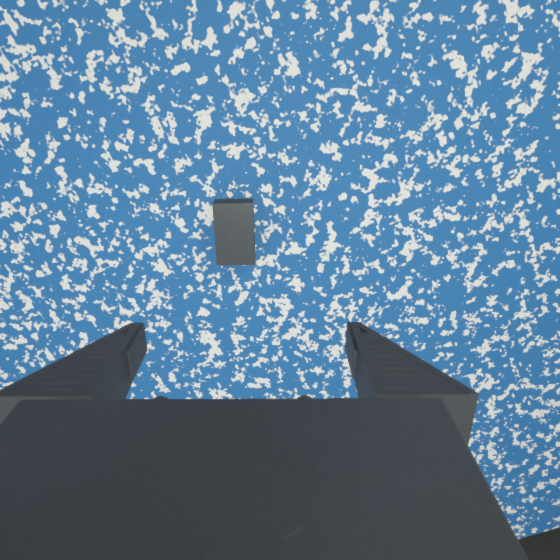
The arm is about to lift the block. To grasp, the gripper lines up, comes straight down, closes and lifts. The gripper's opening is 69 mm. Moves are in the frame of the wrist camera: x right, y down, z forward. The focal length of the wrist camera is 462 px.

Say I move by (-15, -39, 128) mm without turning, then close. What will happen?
It's held firmly, and lifts cleanly.
